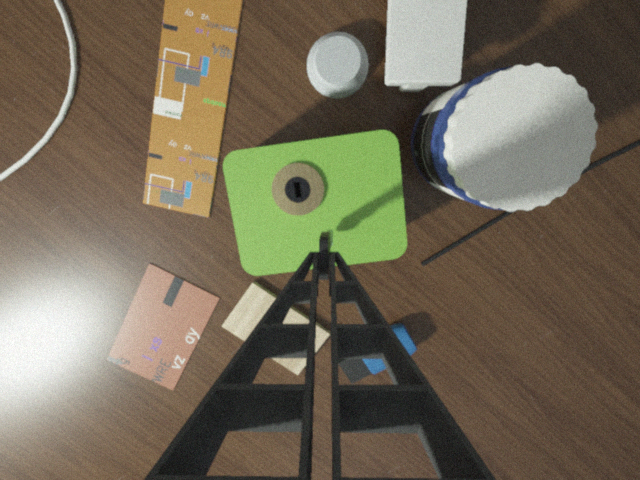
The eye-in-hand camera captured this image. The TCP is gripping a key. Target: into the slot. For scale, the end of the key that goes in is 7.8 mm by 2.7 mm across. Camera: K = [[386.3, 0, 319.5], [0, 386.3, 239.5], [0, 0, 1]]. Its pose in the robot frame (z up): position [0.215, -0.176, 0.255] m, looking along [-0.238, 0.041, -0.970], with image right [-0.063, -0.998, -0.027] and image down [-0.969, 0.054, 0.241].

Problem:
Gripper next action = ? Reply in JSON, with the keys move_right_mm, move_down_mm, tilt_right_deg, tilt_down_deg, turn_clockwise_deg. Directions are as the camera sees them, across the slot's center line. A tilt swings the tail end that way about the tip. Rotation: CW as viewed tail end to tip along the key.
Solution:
{"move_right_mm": -17.4, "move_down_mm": -24.1, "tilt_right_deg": 3, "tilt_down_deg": 1, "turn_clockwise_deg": -7}
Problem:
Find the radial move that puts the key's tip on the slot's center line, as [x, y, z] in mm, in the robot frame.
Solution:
[25.1, 15.9, 0.0]
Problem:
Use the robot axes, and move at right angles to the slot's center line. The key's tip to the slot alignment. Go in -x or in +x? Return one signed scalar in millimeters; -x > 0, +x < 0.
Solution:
-25.1
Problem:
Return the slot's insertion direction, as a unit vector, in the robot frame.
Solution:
[0.00, 0.00, -1.00]
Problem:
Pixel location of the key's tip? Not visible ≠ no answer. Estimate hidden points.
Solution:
(330, 235)
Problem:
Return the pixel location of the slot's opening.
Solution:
(297, 189)
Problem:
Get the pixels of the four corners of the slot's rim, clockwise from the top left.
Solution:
(293, 182), (299, 181), (301, 197), (295, 198)
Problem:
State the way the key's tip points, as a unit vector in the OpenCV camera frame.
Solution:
[0.09, -0.22, 0.97]
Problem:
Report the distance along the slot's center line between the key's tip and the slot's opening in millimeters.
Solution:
Unclear from nearly end-on: about 0 to 7 mm. A side view would help.
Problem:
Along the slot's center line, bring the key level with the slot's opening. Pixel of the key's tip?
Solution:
(330, 234)
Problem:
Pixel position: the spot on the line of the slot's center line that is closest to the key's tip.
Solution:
(297, 190)
